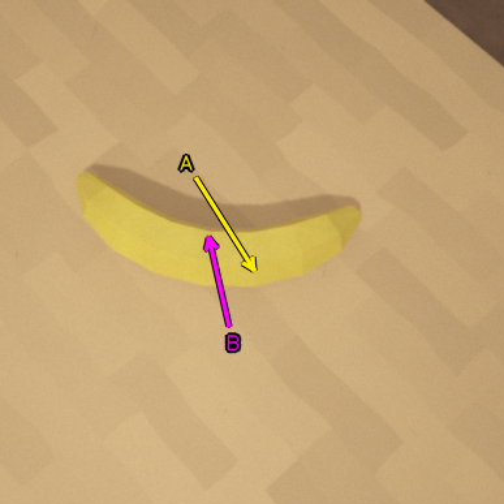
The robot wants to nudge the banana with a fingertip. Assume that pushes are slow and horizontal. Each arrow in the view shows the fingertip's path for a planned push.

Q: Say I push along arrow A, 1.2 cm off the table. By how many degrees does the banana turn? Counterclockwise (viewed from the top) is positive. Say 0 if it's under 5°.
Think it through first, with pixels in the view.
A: The push goes from [196, 178] to [253, 269].
In the view, it goes mostly down.
The center of mass is at [210, 240].
The push's line passes right of the center of mass.
Pushing down, right of the center of mass, turns it clockwise.
Answer: -18
